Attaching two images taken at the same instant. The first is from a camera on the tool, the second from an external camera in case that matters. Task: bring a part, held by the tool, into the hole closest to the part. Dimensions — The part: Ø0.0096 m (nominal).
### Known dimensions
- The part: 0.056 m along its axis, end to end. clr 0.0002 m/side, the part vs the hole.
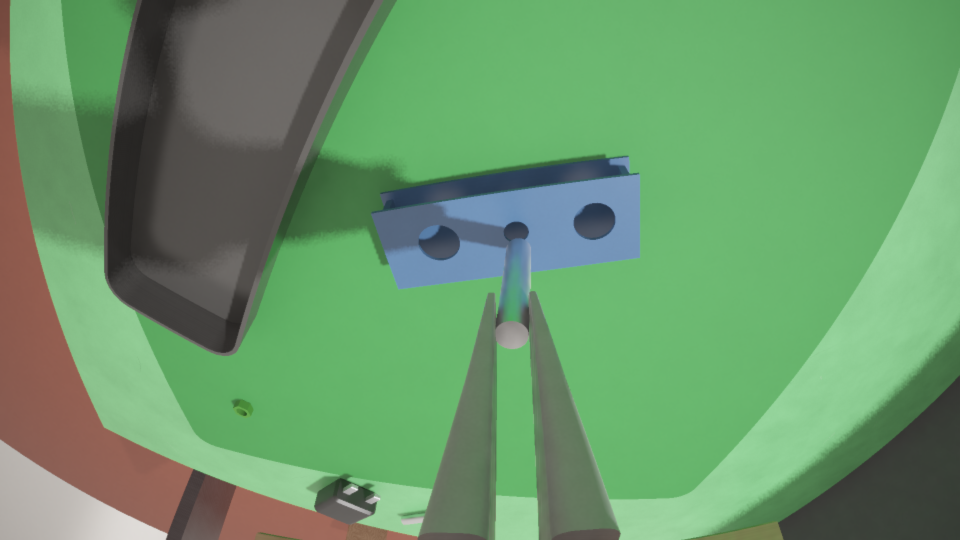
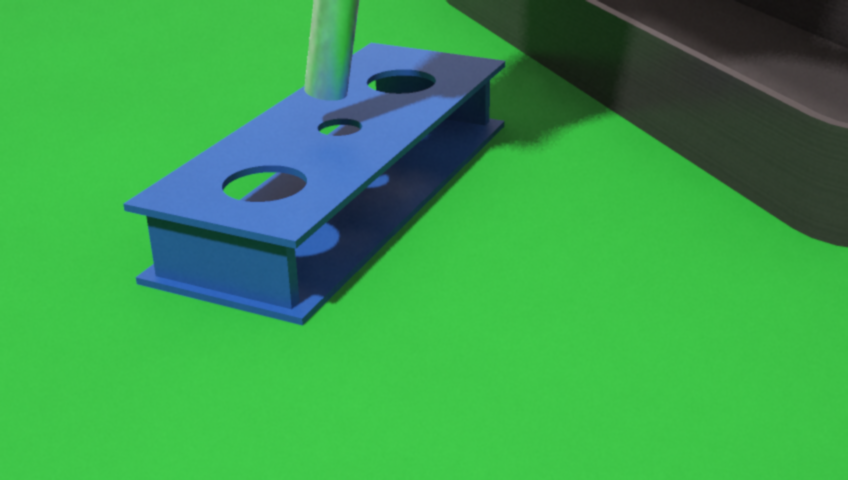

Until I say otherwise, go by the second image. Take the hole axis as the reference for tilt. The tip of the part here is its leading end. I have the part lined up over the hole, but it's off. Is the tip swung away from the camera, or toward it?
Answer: Away from the camera.
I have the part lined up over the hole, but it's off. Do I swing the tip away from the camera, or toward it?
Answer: Toward the camera.
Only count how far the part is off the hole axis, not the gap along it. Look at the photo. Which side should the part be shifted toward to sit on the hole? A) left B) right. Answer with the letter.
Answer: B
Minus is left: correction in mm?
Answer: 2.6 mm
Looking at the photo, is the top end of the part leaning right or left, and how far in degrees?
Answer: Right, 9.7°
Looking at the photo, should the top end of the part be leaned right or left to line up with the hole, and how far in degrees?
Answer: Left, 9.7°
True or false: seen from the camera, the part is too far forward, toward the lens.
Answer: False
